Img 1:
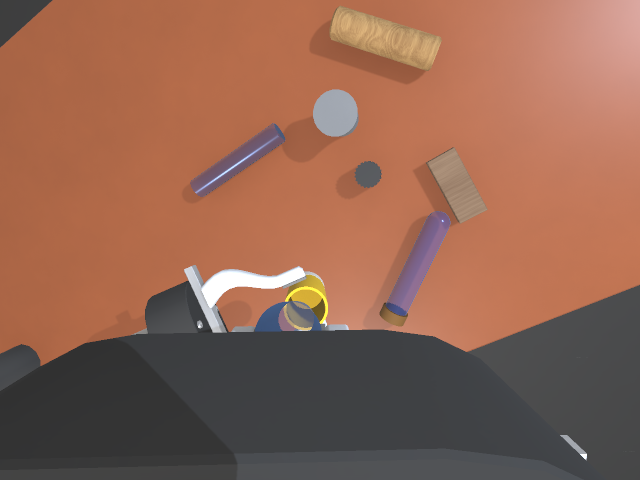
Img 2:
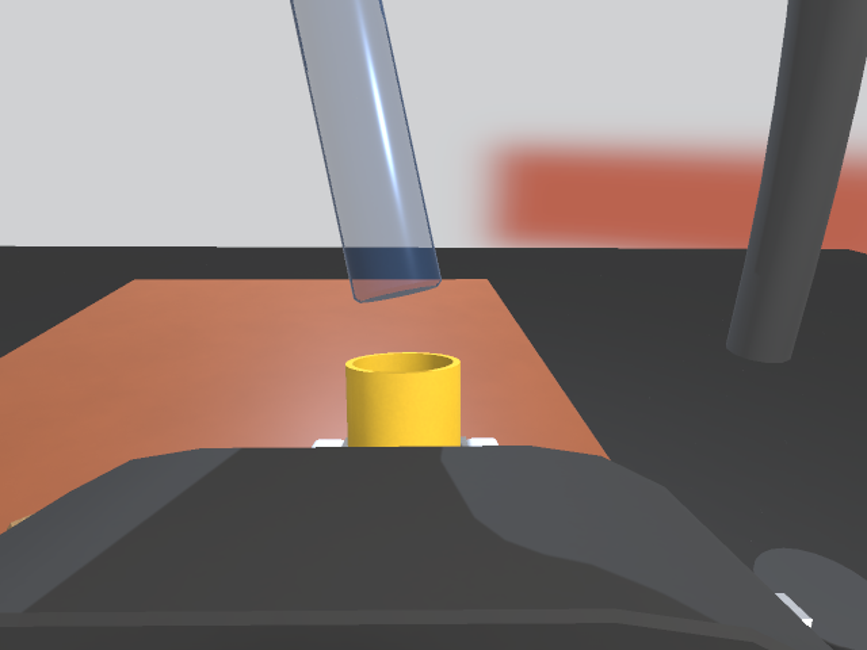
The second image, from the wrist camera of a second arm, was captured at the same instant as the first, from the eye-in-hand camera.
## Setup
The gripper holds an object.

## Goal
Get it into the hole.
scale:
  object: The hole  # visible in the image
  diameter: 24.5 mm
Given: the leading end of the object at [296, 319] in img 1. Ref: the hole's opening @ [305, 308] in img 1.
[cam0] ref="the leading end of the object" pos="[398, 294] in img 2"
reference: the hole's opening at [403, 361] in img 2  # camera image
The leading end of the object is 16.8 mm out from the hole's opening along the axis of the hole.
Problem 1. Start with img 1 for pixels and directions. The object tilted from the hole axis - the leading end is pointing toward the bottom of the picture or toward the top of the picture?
Down
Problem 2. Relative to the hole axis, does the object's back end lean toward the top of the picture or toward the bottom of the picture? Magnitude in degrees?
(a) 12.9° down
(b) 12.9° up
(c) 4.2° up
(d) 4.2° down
b
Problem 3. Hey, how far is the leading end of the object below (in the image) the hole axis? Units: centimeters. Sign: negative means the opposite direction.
0.2
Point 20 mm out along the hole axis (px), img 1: [305, 317]
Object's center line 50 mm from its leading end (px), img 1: [293, 324]
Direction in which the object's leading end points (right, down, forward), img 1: [-0.04, 0.16, 0.99]
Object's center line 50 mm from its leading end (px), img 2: [353, 81]
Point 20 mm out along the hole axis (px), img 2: [401, 279]
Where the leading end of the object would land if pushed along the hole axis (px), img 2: [400, 366]
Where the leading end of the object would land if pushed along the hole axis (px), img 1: [297, 311]
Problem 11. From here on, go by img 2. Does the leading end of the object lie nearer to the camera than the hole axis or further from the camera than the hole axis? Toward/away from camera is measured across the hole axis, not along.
Nearer
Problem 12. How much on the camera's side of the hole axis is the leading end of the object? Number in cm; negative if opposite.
0.6
